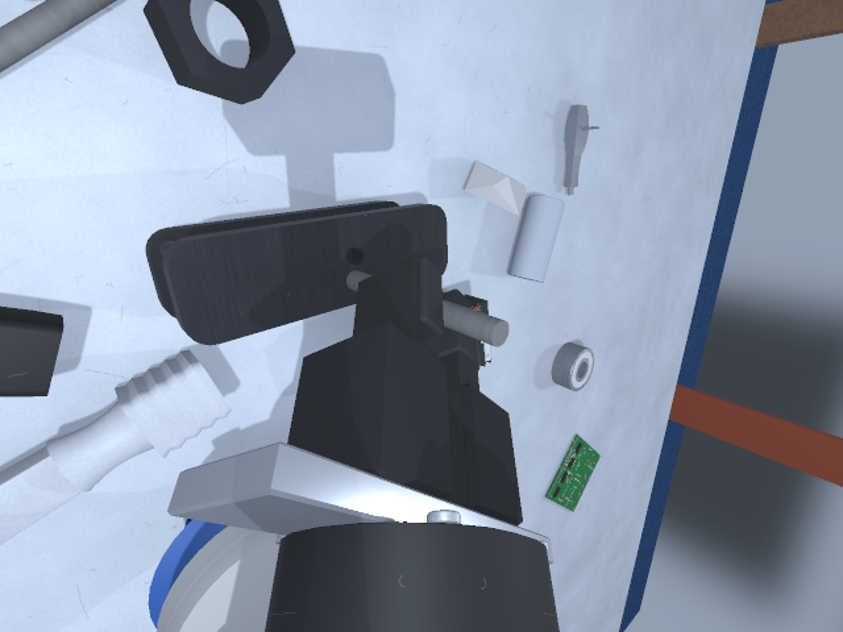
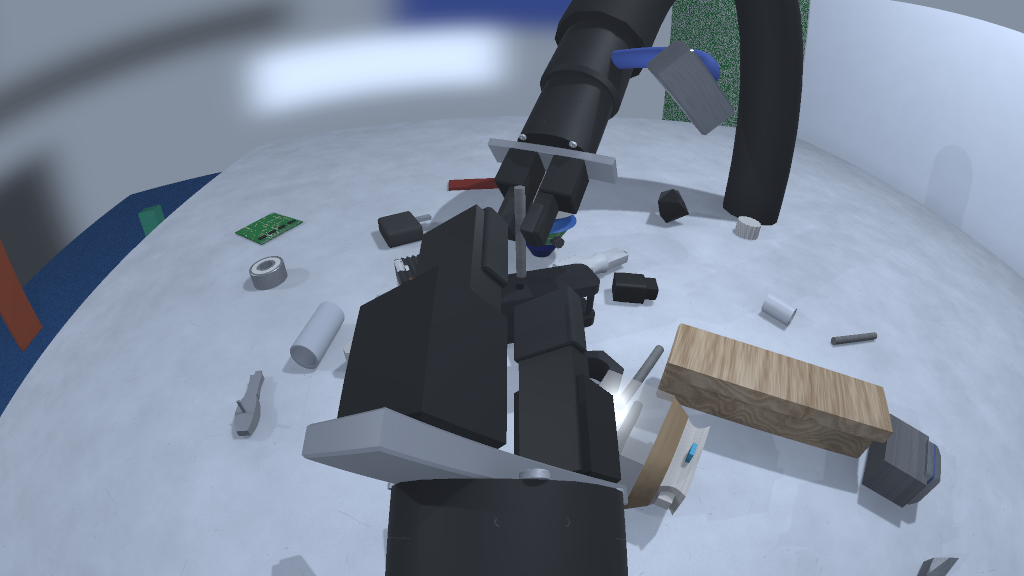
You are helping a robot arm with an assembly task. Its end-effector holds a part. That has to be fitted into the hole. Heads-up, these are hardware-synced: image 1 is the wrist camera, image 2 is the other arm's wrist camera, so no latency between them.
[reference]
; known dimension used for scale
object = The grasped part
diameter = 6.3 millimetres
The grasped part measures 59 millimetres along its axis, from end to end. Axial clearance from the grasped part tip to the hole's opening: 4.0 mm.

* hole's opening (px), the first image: [354, 256]
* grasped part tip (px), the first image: [354, 280]
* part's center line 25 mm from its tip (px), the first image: [404, 298]
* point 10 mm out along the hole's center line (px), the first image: [371, 261]
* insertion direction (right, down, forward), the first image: [-0.64, -0.24, 0.73]
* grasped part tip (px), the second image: [521, 275]
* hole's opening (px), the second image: [519, 286]
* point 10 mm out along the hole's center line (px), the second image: [519, 273]
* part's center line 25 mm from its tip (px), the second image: [520, 240]
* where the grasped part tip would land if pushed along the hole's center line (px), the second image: [521, 280]
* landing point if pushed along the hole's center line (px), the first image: [348, 277]
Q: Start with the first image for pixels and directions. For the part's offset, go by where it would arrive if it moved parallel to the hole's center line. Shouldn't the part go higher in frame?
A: Yes
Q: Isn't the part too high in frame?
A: No
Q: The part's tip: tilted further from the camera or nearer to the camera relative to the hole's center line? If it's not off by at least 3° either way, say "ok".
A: ok
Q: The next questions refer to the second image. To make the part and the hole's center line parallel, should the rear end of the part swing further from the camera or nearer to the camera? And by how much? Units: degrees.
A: 1° nearer
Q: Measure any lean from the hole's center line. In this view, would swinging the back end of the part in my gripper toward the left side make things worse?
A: Yes
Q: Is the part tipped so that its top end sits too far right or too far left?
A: left
